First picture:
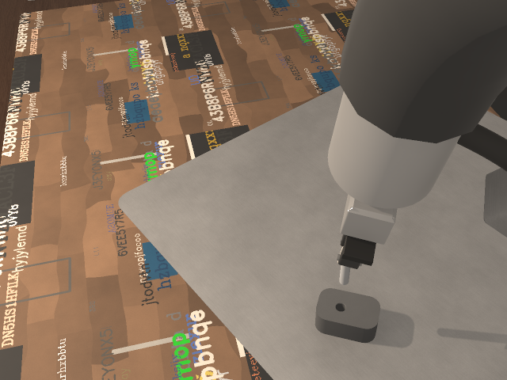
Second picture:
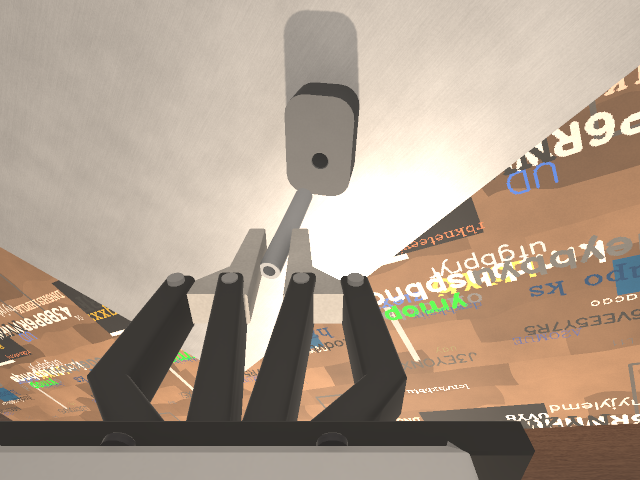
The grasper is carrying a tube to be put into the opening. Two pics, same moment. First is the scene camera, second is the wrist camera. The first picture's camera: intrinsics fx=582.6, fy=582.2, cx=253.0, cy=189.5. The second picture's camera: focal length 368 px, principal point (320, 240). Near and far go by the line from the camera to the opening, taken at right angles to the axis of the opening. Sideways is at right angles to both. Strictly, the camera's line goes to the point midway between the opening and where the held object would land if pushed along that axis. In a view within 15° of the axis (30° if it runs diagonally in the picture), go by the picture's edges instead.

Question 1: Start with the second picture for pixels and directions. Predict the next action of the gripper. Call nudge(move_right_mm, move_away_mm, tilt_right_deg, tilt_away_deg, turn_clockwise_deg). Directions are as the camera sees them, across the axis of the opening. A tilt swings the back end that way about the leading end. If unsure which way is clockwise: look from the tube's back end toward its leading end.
nudge(-0.2, 0.2, 0, 0, 0)
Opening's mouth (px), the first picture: (340, 307)
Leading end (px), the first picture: (344, 281)
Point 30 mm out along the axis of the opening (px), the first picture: (343, 285)
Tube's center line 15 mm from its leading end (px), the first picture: (345, 269)
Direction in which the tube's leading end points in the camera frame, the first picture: [0.03, 0.73, 0.68]
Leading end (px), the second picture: (303, 195)
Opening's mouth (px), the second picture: (319, 160)
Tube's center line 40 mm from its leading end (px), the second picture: (277, 253)
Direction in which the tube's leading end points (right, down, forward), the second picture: [0.20, -0.60, 0.77]
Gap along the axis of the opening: 35.7 mm
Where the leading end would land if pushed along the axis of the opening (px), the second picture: (320, 160)
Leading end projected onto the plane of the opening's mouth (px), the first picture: (341, 307)
